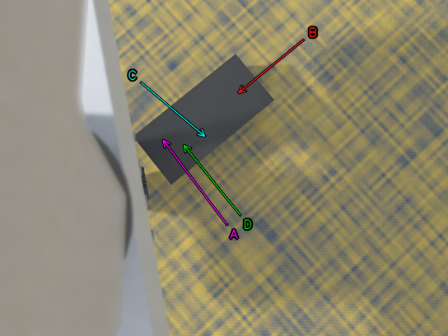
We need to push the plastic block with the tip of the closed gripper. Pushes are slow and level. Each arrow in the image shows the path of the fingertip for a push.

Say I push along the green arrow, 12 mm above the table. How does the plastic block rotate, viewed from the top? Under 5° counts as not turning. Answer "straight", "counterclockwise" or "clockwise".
clockwise
